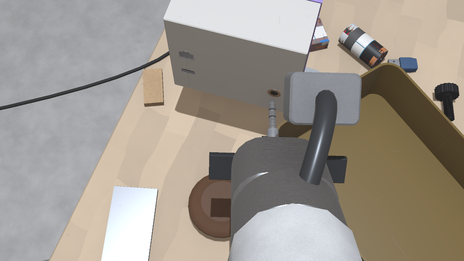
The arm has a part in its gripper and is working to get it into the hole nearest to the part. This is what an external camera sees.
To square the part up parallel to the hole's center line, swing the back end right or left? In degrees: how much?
left, 14 degrees
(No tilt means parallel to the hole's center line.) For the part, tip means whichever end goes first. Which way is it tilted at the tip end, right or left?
left
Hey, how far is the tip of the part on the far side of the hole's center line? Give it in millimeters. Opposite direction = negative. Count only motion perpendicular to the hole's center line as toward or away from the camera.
6
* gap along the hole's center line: 6 mm
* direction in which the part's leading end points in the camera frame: [0.02, -0.86, 0.51]
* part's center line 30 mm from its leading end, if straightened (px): (263, 130)
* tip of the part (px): (272, 101)
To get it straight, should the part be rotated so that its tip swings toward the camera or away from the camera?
Toward the camera
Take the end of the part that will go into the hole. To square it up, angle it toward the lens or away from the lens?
Toward the lens
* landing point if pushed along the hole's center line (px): (273, 96)
